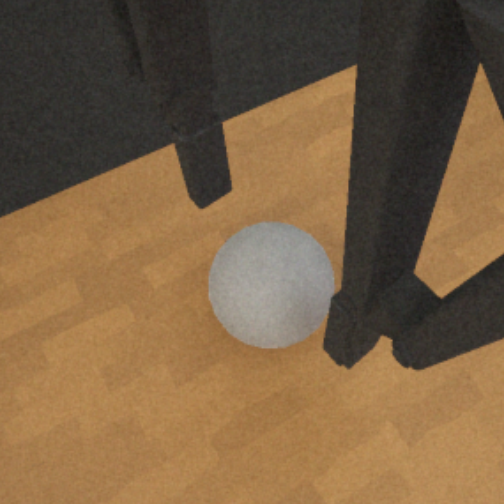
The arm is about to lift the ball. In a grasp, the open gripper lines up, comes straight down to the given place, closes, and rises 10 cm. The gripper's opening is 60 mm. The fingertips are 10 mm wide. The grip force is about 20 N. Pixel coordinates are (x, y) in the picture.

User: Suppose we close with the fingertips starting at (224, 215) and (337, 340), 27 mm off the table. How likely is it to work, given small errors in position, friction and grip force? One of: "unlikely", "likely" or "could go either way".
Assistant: could go either way
